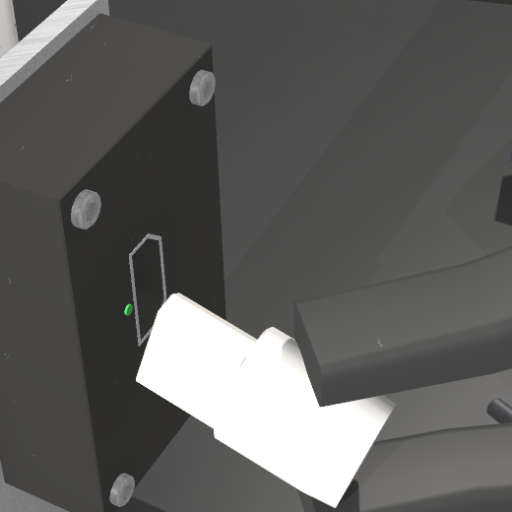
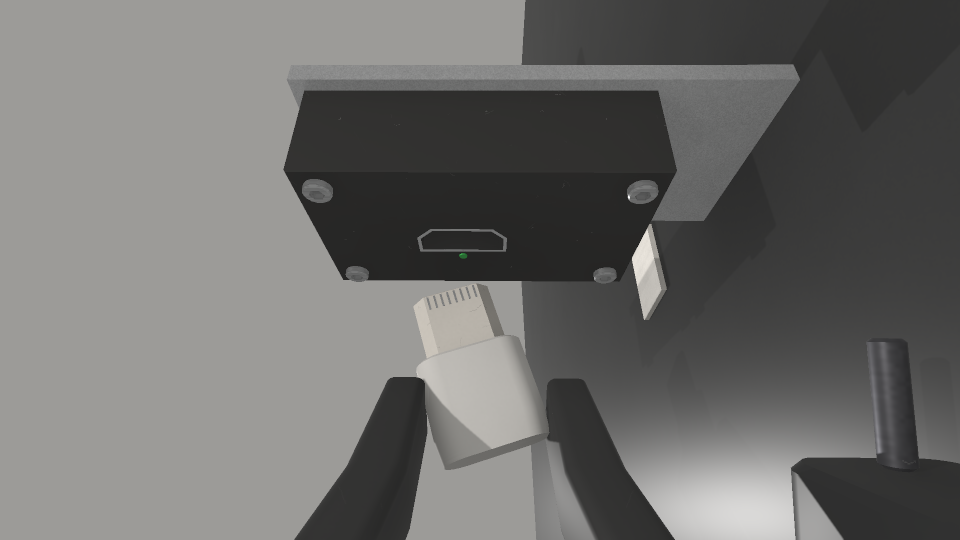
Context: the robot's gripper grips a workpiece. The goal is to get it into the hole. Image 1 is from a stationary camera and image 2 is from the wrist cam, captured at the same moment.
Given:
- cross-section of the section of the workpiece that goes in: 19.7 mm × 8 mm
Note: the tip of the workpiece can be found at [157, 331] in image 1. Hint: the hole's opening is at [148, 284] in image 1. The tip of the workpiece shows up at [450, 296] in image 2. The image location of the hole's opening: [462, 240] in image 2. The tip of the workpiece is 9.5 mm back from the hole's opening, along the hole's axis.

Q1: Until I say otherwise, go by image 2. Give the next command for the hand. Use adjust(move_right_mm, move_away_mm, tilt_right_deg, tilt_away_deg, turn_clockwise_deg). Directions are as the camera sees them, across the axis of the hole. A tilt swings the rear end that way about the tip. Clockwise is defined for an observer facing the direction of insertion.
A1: adjust(2.4, -12.4, -18, 2, 0)
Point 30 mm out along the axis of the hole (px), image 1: [300, 339]
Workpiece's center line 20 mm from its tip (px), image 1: [260, 393]
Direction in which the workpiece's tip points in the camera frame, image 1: [-0.84, -0.50, 0.19]
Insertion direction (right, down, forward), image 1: [-0.86, -0.30, 0.42]
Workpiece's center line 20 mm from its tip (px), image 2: [472, 368]
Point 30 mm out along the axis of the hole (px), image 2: [458, 357]
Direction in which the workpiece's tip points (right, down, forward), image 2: [-0.29, -0.83, 0.48]
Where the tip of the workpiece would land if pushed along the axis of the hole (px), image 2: [452, 264]
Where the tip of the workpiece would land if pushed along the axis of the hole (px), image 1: [110, 313]
